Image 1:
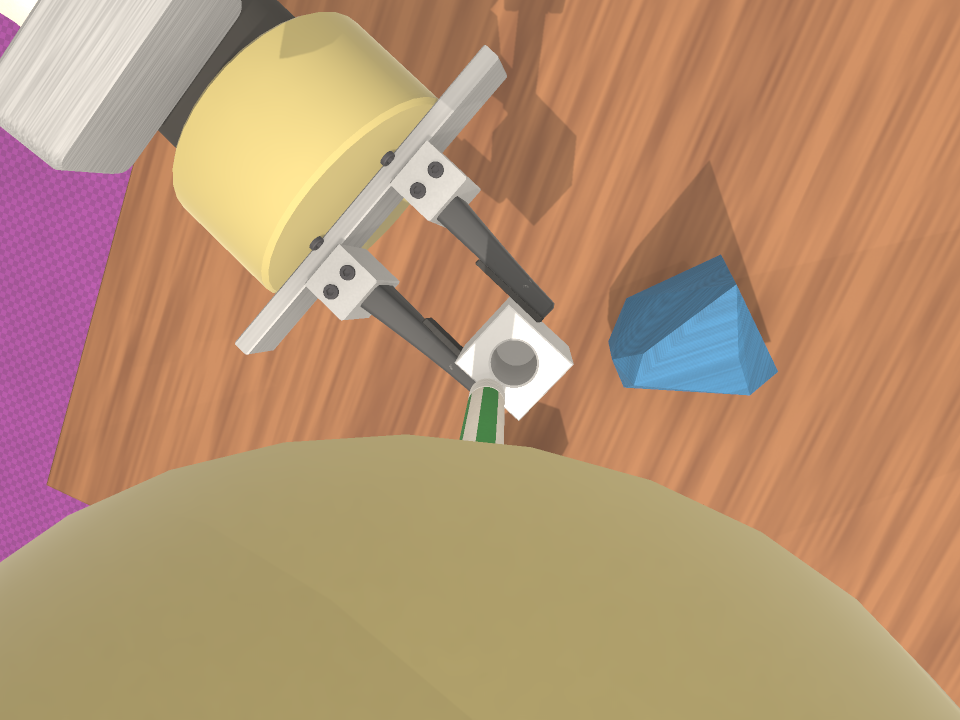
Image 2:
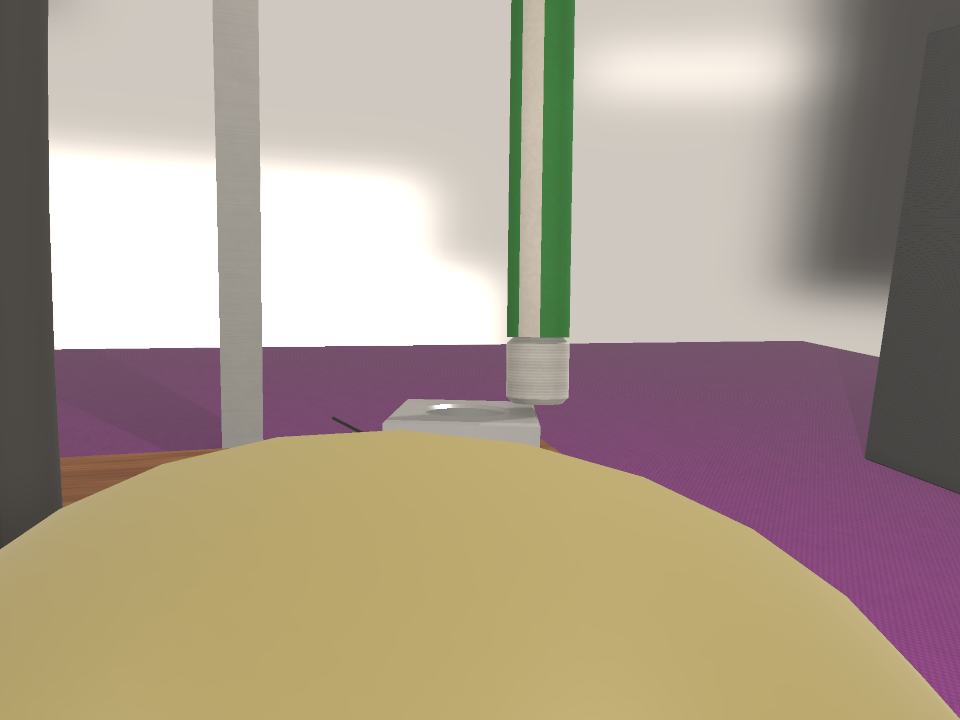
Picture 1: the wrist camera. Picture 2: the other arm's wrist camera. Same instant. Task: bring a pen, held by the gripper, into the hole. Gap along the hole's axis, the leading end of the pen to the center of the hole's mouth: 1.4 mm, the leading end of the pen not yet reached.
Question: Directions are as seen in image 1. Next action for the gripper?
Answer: Swing the pen's back end 2 degrees left, pivoting on its leading end. Shift the pen 7.5 mm right and 9.0 mm up in the image. Then push it straight in.
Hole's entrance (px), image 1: [513, 363]
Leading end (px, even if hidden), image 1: [487, 394]
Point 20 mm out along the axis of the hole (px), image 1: [511, 378]
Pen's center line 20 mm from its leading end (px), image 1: [484, 414]
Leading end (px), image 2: [537, 402]
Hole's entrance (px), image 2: [465, 409]
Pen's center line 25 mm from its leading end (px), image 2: [539, 248]
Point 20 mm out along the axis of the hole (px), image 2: [467, 286]
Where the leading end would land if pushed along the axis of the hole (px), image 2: [536, 411]
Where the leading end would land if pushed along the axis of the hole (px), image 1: [487, 393]
